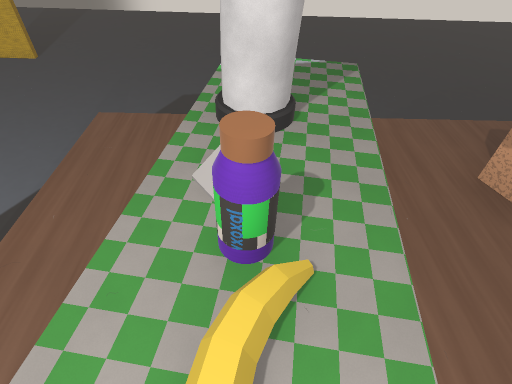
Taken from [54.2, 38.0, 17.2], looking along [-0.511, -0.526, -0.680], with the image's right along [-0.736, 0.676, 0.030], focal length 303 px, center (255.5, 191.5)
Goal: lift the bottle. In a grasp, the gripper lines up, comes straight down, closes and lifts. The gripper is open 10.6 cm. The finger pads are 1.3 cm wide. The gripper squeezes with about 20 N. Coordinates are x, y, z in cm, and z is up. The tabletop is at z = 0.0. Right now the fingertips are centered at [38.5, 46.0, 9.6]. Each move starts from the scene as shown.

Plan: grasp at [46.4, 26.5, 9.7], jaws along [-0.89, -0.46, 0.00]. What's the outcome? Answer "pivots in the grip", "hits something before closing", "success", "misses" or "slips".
misses

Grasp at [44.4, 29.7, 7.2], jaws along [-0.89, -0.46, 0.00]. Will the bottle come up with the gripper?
No.

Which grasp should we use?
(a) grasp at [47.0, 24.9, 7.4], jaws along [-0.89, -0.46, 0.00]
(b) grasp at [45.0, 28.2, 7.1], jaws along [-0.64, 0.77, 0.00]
(b)

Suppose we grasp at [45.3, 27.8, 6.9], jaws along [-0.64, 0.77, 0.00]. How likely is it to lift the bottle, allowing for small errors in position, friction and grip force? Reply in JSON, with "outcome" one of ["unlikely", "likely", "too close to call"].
{"outcome": "likely"}

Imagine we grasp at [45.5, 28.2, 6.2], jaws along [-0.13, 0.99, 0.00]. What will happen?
It's held firmly, and lifts cleanly.

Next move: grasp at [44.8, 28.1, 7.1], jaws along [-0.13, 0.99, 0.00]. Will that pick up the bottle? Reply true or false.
true
